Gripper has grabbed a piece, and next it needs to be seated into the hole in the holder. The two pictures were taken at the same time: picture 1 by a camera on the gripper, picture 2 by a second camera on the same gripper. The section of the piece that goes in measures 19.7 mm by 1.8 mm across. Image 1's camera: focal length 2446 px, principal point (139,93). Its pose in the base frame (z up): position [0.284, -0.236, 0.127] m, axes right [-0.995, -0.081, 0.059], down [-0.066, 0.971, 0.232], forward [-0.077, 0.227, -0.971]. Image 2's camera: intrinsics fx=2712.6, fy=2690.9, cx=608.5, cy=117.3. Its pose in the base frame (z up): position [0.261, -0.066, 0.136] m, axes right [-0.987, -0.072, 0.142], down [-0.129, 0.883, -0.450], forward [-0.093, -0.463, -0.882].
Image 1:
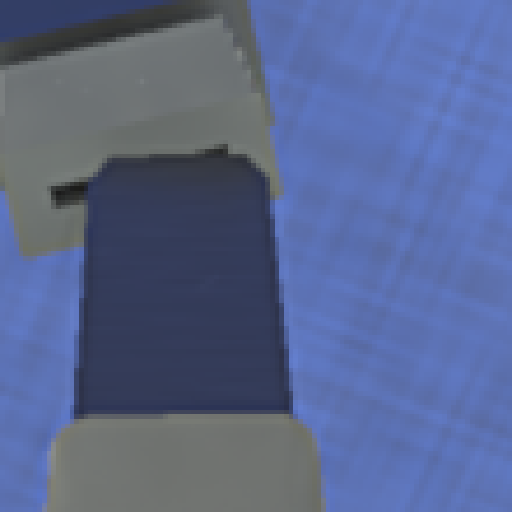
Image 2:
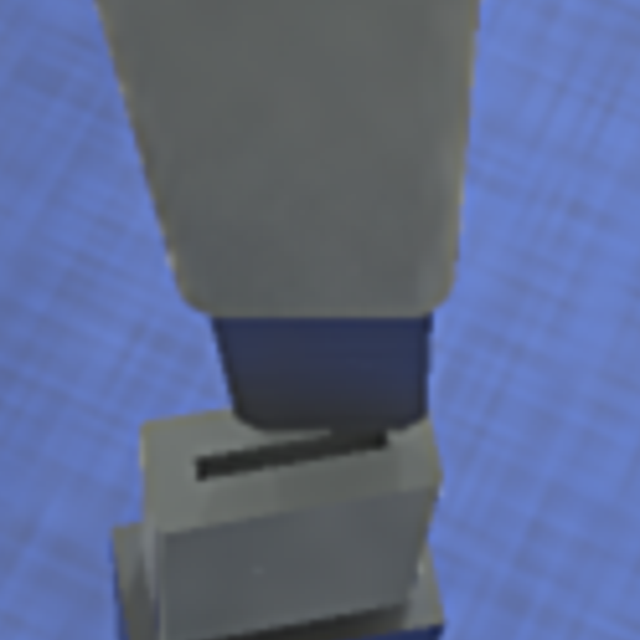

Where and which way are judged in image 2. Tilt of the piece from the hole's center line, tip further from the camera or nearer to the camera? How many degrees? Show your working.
Tip at (332,427)
50 mm back along its center line: (321,309)
If it were straight, that would be at (361,235)
The difference has a component of 75.8 px nearer to the camera
At about 10.19 px/mm, that's 75.8 / 10.19 = 7.4 mm
Its tail end leans asin(7.4 / 50) = 9° that way, so its tip points further from the camera
Answer: Further, 9°
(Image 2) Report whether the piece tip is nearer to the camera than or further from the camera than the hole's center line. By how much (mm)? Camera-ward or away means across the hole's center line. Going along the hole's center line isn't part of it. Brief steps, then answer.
Image 2: tip at (332,427), hole at (292,452)
Image 1: tip at (178,157), hole at (140,177)
Let g be the gap along the axis, d the offset away from image 2's camera, and s the offset to the right in image 2
s ≈ 3.9 mm
In image 2 it looks 3.1 mm out along the axis: 0.34 g + 0.94 d - 0.02 s = 3.1
In image 1 it looks -1.2 mm out along the axis: 0.27 g - 0.92 d + 0.28 s = -1.2
Solving: g = 1.4 mm, d = 2.9 mm
Answer: Further, 2.9 mm
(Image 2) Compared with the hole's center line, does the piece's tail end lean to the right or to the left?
Left
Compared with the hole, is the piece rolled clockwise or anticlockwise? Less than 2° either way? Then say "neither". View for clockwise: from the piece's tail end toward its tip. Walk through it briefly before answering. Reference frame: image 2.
Across its tip, its midline runs from (261,427) to (403,427)
Matched to the hole, that would run from (262,441) to (402,413)
So it's rolled about 11° clockwise
Answer: Clockwise
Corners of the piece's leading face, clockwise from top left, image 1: (111,155), (245,152), (245,160), (111,162)
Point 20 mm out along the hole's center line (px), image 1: (152,227)
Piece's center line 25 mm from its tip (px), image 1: (180,254)
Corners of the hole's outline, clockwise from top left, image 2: (193,457), (385,424), (390,447), (197,481)
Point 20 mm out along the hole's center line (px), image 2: (300,384)
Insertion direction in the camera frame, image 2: [-0.14, 0.45, 0.88]
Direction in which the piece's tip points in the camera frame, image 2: [-0.08, 0.32, 0.94]
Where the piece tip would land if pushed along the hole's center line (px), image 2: (332,431)
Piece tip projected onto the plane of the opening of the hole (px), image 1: (177,154)
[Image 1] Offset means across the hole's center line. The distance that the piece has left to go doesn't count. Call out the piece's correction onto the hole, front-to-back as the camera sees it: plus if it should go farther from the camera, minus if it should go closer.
+1.5 mm
